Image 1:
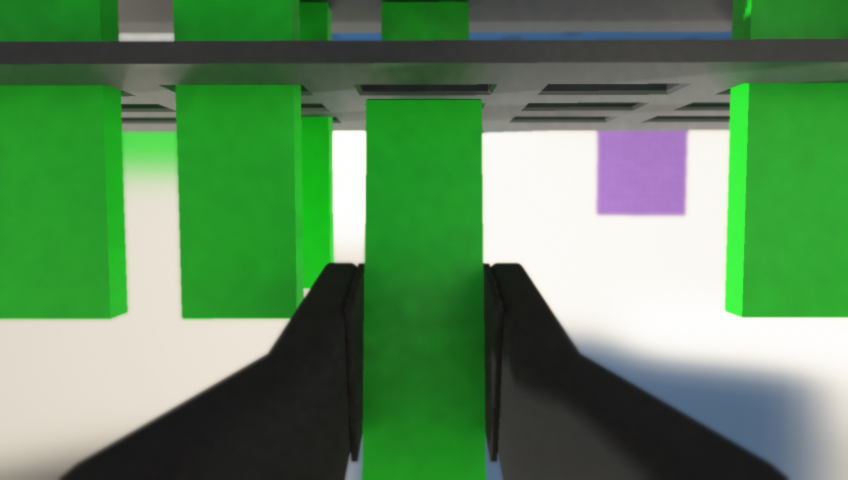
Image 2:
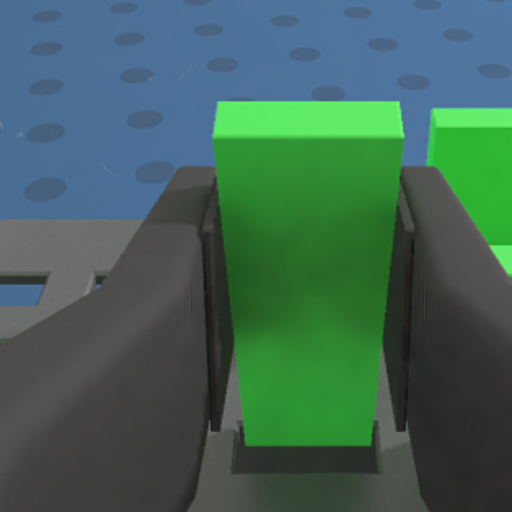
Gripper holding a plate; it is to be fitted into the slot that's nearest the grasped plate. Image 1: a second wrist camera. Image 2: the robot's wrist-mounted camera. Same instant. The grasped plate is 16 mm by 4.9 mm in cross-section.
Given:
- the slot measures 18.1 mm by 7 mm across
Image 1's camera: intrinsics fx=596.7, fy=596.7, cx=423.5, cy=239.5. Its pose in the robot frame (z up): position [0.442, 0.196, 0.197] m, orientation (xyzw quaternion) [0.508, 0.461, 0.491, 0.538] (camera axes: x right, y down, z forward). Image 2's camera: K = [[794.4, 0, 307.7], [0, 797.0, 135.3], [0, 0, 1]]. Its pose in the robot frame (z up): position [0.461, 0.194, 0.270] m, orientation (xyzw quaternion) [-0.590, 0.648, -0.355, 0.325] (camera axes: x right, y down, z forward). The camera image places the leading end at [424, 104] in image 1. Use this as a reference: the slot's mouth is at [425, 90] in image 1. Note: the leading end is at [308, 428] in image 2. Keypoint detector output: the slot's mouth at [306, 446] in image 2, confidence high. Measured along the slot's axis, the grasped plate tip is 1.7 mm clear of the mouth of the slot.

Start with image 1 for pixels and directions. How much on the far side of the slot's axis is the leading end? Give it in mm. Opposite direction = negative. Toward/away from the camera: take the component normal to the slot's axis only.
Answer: 1.4
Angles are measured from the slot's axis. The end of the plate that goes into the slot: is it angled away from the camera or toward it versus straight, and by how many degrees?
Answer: Away from the camera, 9°
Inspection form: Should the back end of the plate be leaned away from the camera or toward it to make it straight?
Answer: The back end should be leaned 9° away from the camera.
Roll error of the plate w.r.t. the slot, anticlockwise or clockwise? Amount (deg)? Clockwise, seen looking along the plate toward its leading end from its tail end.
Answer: 0 degrees
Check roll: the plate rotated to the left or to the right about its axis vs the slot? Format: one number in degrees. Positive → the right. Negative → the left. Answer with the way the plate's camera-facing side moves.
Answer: 0
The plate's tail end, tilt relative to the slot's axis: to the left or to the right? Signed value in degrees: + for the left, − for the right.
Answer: 0
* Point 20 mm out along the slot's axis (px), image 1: [425, 233]
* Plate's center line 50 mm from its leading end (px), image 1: [424, 468]
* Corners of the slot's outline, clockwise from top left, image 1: [357, 85], [493, 84], [487, 94], [363, 94]
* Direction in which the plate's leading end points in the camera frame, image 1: [0.00, -0.99, 0.10]
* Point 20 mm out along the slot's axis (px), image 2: [306, 336]
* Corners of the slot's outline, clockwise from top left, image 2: [238, 423], [374, 423], [378, 470], [234, 470]
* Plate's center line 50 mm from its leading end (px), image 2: [308, 142]
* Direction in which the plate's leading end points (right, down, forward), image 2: [0.00, 0.75, 0.67]
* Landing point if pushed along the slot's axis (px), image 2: [308, 437]
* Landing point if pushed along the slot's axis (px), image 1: [423, 92]
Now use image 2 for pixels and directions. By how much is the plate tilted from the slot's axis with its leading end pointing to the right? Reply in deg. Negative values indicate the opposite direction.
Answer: 0
